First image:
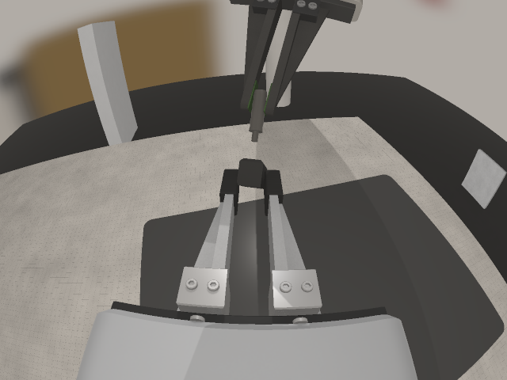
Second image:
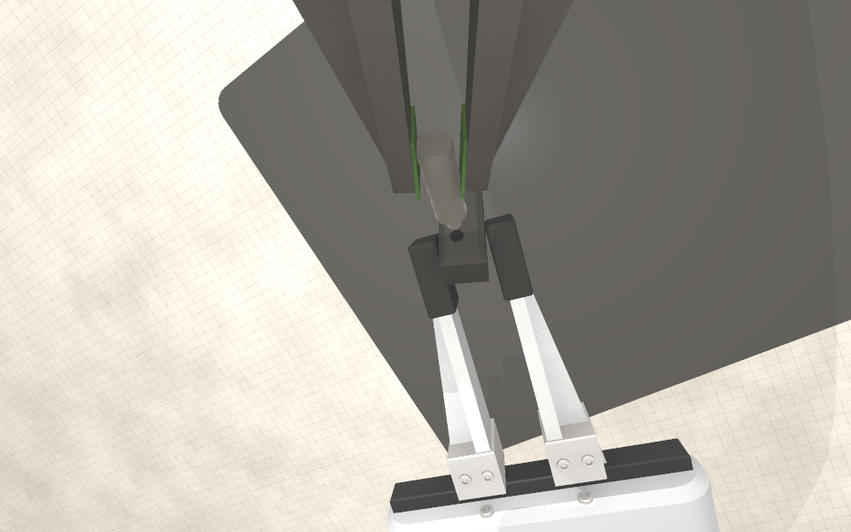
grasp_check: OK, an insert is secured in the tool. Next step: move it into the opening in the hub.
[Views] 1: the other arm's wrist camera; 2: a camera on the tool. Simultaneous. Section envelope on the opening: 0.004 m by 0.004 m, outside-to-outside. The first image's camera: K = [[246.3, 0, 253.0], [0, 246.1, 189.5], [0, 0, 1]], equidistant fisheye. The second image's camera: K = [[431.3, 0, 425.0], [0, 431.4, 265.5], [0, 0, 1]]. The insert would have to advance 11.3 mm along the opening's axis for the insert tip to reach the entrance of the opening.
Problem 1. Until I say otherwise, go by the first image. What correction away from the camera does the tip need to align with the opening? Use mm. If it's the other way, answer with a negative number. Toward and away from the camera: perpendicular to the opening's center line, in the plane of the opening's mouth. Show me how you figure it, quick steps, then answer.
The first image: tip at (254, 141), opening at (251, 160)
The second image: tip at (453, 223), opening at (456, 235)
Let g be the gap along the axis, d the offset away from the first image's camera, and s the offset to the right in the first image
s ≈ 0.1 mm
In the first image it looks 11.6 mm out along the axis: 0.99 g - 0.13 d = 11.6
In the second image it looks 3.3 mm out along the axis: 0.49 g + 0.87 d - 0.02 s = 3.3
Solving: g = 11.4 mm, d = -2.6 mm
So: 2.6
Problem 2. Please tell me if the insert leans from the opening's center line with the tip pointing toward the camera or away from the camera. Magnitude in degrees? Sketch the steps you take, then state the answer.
Tip at (254, 141)
30 mm back along its center line: (260, 95)
If it were straight, that would be at (260, 95)
The difference has a component of 0.0 px away from the camera
At about 0.59 px/mm, that's 0.0 / 0.59 = 0.0 mm
Its tail end leans asin(0.0 / 30) = 0° that way
So: 0°
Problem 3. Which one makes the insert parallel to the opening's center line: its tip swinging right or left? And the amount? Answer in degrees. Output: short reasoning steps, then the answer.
Tip at (254, 141)
30 mm back along its center line: (260, 95)
If it were straight, that would be at (260, 95)
The difference has a component of 0.1 px left
At about 1.6 px/mm, that's 0.1 / 1.6 = 0.1 mm
Its tail end leans asin(0.1 / 30) = 0° that way
So: 0°
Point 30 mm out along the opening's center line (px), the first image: (257, 113)
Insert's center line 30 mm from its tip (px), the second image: (435, 152)
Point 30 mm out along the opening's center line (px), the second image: (441, 175)
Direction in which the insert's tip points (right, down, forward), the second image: [0.19, 0.41, 0.89]
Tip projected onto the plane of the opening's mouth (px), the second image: (458, 243)
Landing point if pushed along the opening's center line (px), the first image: (252, 159)
